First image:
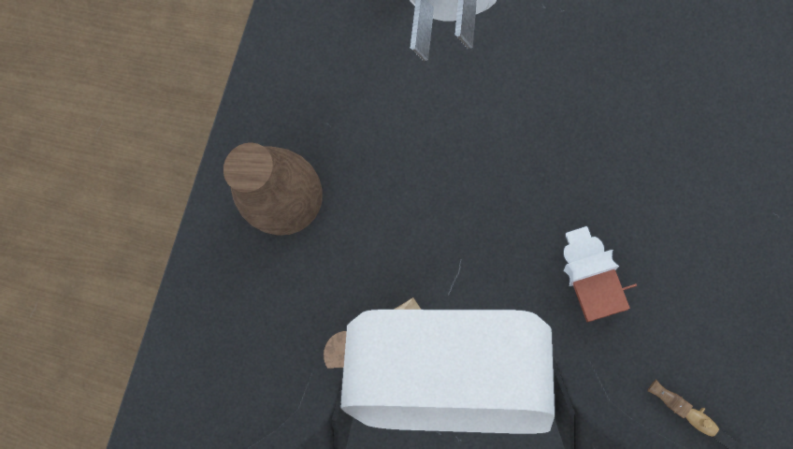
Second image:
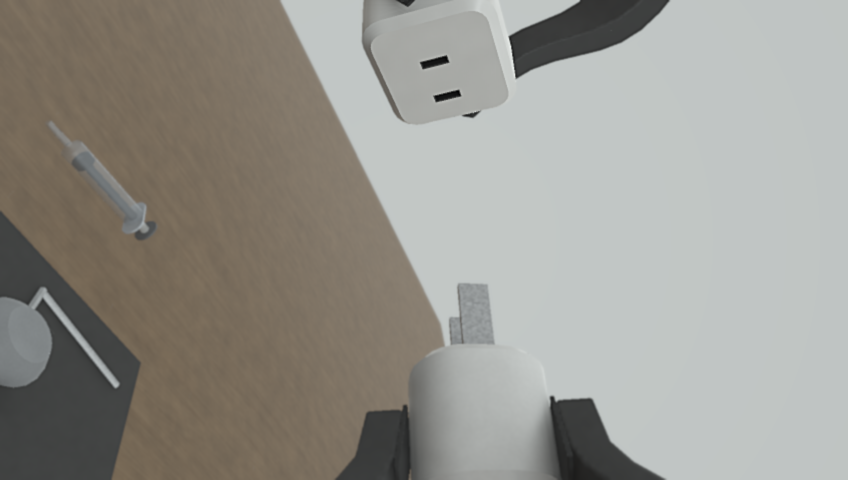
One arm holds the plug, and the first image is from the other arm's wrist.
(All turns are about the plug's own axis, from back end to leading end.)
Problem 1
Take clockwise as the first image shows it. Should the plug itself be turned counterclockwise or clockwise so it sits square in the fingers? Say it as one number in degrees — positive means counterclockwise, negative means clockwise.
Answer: -11.8
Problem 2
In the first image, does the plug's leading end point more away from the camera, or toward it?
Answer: toward
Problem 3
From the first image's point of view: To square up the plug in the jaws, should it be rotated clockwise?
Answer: yes
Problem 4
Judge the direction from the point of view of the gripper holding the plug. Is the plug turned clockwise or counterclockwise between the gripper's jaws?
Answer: clockwise
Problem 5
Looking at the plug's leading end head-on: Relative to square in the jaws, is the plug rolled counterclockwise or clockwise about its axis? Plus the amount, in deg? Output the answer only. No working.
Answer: counterclockwise, 11.8°
